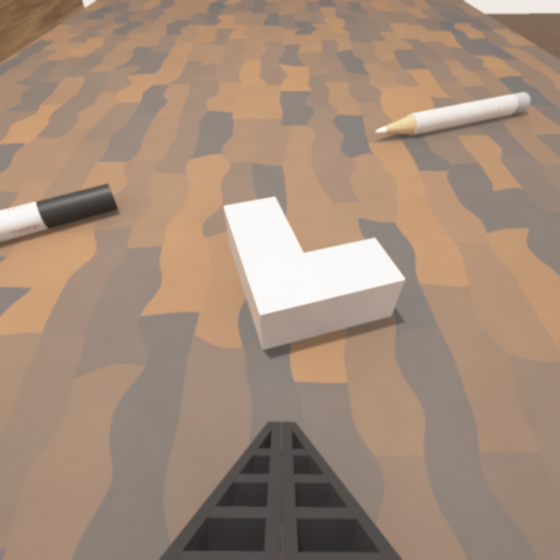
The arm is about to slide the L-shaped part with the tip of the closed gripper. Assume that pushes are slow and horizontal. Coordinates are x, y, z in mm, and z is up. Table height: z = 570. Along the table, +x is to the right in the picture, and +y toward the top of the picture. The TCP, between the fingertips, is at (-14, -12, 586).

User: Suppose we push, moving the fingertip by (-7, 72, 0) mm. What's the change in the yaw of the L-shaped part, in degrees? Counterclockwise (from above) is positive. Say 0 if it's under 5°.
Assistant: -28
